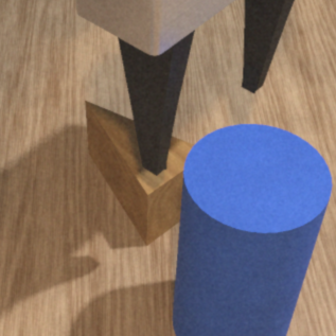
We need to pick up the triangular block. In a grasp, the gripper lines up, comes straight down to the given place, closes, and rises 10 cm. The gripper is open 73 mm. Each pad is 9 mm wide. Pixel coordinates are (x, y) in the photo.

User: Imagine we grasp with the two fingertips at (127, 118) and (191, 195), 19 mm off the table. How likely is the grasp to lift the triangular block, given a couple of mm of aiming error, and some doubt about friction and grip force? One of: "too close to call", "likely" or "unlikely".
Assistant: too close to call
